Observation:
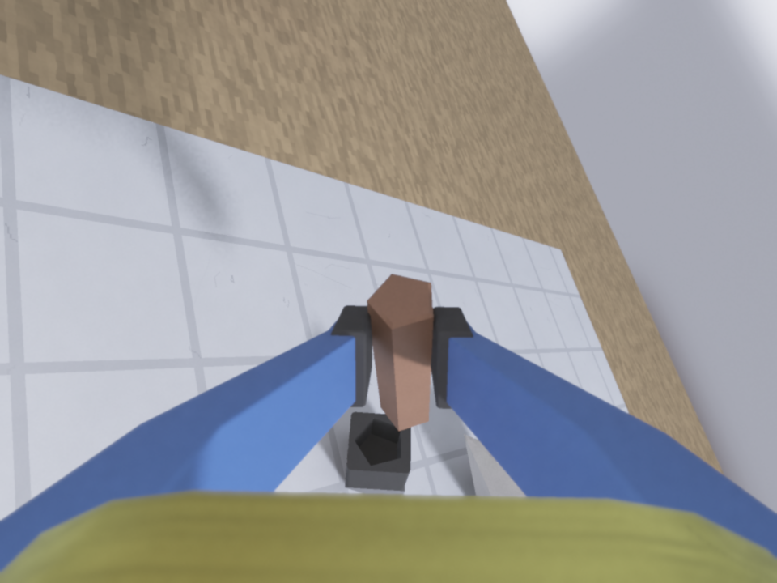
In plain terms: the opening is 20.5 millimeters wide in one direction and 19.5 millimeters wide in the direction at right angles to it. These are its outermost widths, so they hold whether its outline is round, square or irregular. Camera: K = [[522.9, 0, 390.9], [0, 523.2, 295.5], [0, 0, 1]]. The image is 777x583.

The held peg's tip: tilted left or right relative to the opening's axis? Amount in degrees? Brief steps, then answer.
Tip at (406, 408)
50 mm back along its center line: (404, 330)
If it were straight, that would be at (427, 331)
The difference has a component of 23.3 px left
At about 3.65 px/mm, that's 23.3 / 3.65 = 6.4 mm
Its rear end leans asin(6.4 / 50) = 7° that way, so its tip points right
Answer: 7° right
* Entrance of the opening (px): (380, 441)
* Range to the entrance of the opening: 22.4 cm
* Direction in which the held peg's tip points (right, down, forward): [0.04, 0.60, 0.80]
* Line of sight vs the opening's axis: 21°
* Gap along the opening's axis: 38.7 mm
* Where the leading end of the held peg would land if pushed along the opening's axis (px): (396, 448)
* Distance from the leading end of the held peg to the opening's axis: 7.0 mm
